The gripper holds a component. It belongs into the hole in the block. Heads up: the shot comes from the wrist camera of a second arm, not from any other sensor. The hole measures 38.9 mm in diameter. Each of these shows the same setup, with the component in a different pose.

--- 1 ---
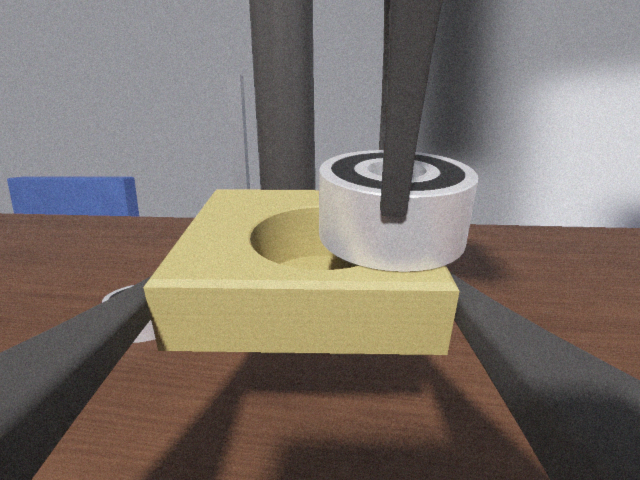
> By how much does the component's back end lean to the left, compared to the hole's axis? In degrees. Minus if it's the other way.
0
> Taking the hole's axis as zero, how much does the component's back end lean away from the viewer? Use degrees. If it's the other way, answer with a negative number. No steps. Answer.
0
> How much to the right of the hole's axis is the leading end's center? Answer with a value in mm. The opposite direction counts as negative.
+19
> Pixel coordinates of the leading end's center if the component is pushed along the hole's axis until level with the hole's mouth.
[390, 236]

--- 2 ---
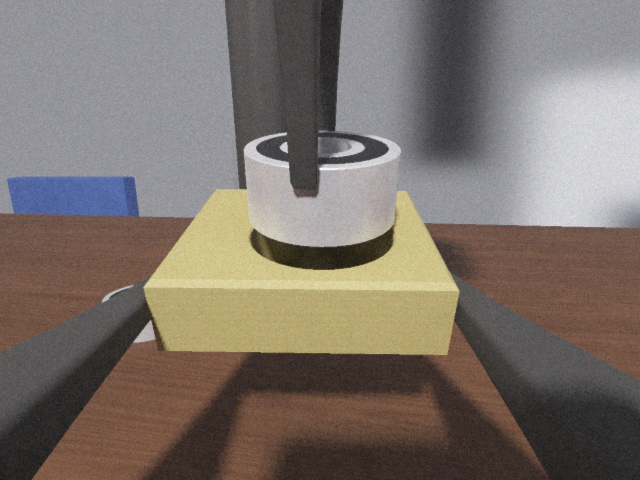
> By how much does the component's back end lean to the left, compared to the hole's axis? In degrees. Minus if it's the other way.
0
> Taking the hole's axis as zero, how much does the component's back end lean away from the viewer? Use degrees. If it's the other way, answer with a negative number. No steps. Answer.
0
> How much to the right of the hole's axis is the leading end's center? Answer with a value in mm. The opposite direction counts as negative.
0
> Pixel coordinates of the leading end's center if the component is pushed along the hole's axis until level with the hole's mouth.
[321, 232]

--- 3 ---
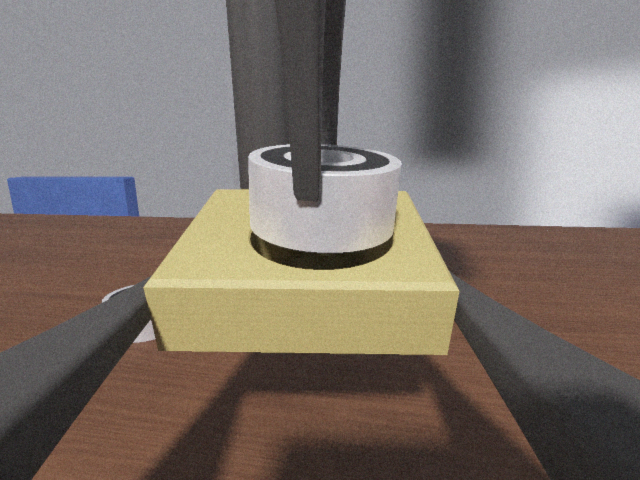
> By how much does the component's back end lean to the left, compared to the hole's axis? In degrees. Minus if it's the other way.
-2
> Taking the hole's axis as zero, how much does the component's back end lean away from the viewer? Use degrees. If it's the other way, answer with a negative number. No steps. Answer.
+4
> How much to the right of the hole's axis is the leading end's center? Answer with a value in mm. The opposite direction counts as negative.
0
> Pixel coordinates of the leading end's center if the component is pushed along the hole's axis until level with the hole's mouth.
[321, 232]
